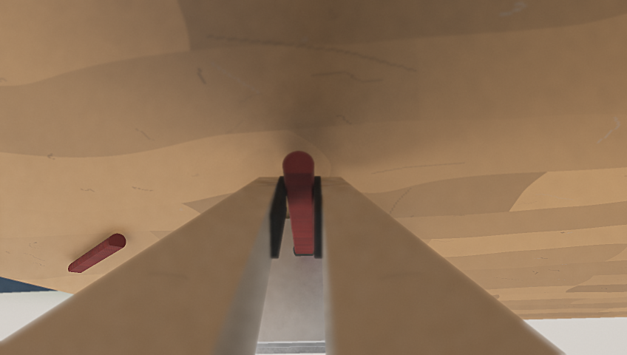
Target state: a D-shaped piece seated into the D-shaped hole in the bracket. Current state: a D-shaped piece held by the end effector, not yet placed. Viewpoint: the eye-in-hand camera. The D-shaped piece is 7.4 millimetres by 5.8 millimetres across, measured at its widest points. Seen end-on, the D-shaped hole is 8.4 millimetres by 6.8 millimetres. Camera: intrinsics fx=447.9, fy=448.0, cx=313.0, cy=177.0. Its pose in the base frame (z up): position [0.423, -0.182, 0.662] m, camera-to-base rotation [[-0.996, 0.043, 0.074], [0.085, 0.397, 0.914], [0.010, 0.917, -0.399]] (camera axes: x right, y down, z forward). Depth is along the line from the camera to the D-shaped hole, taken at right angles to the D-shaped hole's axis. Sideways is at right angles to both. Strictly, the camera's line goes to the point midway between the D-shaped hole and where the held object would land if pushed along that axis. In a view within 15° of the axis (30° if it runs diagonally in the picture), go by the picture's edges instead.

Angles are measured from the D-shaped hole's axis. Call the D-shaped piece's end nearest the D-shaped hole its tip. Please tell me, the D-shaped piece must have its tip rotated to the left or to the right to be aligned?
To the right.

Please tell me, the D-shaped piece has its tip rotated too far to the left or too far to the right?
Too far to the left.

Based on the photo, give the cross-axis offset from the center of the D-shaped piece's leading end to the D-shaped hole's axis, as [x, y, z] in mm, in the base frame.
[0.0, 0.0, 0.2]

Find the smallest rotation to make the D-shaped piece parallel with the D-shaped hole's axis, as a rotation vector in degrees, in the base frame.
[-1, 0, 5]

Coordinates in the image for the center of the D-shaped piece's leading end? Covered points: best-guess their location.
(304, 248)

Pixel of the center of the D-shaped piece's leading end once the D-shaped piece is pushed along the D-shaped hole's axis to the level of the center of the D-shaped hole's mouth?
(304, 248)

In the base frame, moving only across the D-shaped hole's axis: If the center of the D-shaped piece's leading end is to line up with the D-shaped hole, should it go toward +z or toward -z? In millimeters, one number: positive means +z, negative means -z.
0

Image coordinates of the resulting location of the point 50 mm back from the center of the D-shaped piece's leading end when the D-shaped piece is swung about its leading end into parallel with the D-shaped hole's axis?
(285, 201)

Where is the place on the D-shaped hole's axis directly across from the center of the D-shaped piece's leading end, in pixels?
(304, 248)

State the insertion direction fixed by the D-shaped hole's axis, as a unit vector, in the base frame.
[0.00, 1.00, 0.00]

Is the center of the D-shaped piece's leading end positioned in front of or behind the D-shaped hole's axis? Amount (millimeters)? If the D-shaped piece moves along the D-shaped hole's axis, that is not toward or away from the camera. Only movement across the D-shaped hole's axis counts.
0 mm

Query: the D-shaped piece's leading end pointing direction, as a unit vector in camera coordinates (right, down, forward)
[0.00, 0.42, 0.91]

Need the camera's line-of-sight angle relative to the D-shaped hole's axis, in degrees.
15.6 degrees

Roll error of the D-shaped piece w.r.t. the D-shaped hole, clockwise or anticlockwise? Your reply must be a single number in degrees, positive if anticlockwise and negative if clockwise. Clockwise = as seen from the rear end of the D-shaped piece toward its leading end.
-0.5

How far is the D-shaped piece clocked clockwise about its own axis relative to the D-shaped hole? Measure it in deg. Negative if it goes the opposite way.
0.5
